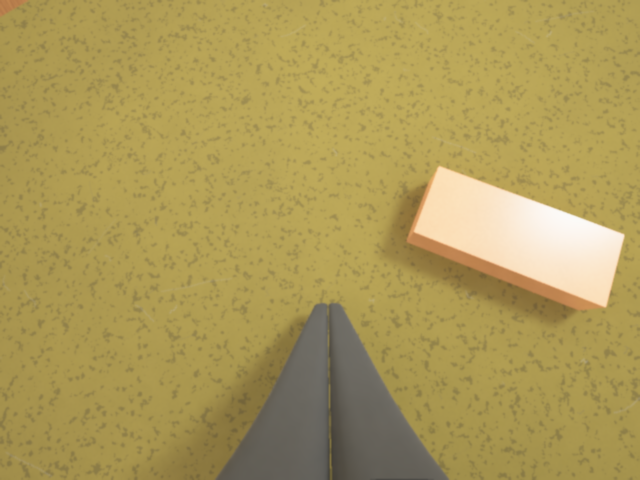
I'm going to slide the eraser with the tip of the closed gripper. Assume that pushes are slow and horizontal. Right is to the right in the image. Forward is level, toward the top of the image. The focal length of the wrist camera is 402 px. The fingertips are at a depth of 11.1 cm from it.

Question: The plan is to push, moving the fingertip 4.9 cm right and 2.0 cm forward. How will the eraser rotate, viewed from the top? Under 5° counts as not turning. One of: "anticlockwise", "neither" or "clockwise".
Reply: clockwise

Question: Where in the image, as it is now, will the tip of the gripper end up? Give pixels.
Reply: (500, 236)

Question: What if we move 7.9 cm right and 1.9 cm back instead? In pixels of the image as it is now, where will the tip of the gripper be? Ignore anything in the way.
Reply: (634, 384)
